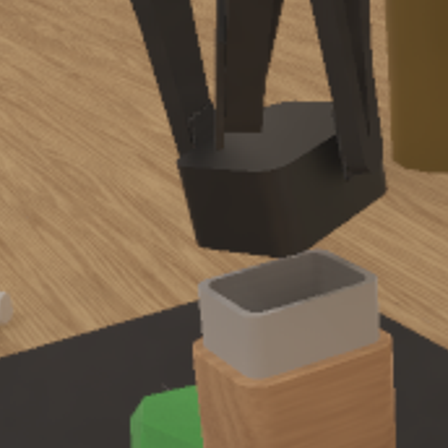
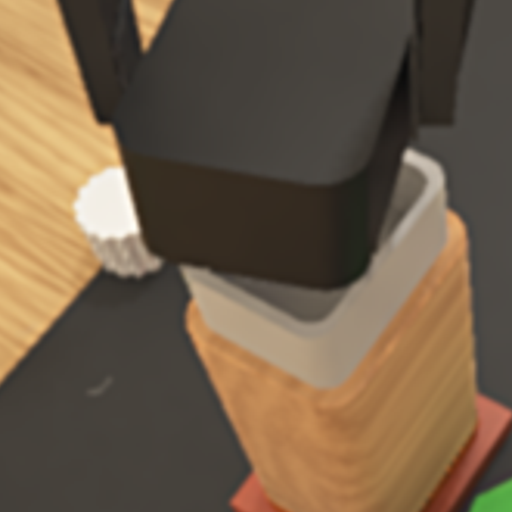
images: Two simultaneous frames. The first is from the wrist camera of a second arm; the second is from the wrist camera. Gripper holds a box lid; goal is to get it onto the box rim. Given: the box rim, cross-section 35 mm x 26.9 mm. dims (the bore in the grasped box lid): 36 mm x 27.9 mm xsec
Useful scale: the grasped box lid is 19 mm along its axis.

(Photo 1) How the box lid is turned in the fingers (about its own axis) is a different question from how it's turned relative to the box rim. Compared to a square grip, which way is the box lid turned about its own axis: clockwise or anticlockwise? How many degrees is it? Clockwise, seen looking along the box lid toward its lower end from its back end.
clockwise, 13°
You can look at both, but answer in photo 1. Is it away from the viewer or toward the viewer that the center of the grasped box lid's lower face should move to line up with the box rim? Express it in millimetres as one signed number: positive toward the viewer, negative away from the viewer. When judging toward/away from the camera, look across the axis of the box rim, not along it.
2
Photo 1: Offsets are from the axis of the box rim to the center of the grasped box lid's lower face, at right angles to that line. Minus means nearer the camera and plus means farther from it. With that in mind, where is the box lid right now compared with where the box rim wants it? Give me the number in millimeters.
+2 mm
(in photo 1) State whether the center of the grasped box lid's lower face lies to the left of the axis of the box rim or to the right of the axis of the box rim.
right
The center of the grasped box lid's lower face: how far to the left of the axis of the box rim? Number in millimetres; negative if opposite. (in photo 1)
-2
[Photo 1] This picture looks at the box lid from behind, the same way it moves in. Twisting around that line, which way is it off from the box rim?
Counterclockwise.
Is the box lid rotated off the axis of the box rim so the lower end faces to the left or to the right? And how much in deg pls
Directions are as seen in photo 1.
right, 7°
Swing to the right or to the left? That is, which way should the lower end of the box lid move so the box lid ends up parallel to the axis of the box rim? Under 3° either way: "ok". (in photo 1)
left
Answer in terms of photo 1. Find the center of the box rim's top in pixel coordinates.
[286, 281]
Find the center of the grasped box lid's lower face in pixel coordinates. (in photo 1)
[292, 216]
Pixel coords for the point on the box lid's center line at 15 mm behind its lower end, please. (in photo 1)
[279, 153]
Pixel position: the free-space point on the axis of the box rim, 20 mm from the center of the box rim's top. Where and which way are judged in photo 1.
[279, 196]
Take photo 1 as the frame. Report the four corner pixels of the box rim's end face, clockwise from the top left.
[191, 283], [320, 246], [384, 278], [248, 320]
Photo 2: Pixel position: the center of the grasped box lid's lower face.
[284, 168]
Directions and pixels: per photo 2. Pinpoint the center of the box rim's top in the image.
[312, 217]
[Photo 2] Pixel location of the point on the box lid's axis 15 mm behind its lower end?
[276, 83]
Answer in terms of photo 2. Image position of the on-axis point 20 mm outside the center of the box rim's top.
[290, 127]
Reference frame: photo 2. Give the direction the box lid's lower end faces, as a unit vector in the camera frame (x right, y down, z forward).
[-0.01, 0.57, 0.82]
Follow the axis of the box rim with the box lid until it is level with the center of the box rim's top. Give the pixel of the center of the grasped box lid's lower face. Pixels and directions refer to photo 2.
[302, 232]
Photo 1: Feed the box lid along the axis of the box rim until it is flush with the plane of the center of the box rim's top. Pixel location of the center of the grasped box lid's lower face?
[297, 277]
